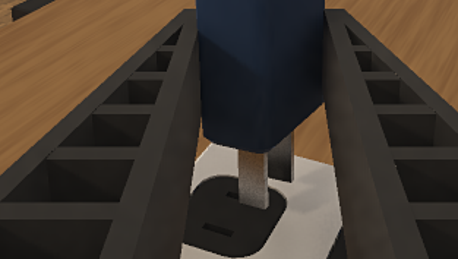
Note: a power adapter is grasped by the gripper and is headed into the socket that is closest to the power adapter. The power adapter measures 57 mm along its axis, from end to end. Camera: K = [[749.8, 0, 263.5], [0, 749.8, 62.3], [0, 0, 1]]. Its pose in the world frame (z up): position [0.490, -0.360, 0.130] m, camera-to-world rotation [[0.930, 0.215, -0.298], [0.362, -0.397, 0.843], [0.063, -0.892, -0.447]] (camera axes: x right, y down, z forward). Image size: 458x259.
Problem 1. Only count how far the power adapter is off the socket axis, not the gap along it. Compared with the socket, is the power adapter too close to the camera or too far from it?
Too far
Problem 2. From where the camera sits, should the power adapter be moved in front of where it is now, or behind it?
in front
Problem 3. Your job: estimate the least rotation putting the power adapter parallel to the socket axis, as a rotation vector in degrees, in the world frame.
[4, 7, 0]
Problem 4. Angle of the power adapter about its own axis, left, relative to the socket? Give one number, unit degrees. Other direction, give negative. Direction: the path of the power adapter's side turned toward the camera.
6.7
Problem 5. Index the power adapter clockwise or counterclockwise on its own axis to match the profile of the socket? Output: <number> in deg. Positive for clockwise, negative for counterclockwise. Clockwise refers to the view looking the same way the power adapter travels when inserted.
-6.7
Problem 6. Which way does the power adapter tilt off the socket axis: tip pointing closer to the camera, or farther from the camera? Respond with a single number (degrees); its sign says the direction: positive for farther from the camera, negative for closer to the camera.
-6.3
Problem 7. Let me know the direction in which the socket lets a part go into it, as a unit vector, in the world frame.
[0.00, 0.00, -1.00]
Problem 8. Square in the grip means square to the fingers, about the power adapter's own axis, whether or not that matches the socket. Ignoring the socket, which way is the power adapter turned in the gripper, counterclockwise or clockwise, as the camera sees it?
It's turned clockwise in the gripper.
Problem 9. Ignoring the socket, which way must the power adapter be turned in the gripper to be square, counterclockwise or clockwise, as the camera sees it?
It must be turned counterclockwise in the gripper.
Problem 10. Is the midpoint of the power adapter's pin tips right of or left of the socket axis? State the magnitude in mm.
right, 8 mm
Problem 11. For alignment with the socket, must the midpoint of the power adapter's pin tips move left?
yes
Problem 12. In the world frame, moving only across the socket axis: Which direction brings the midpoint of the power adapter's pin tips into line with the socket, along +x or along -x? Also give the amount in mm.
-x, 7 mm
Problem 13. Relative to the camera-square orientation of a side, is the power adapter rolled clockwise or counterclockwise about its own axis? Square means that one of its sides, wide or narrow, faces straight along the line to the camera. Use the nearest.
clockwise
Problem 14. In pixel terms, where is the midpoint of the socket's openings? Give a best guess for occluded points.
(229, 213)
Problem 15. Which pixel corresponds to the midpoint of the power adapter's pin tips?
(267, 192)
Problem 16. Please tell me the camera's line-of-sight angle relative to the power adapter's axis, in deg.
59.9°
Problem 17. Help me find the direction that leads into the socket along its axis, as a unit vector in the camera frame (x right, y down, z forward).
[-0.06, 0.89, 0.45]
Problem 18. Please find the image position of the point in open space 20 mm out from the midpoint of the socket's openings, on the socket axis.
(233, 137)
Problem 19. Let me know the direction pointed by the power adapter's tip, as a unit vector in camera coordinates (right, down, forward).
[0.02, 0.94, 0.35]
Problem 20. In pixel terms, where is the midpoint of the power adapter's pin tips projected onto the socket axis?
(230, 194)
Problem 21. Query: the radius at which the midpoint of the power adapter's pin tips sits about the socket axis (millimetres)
8 mm
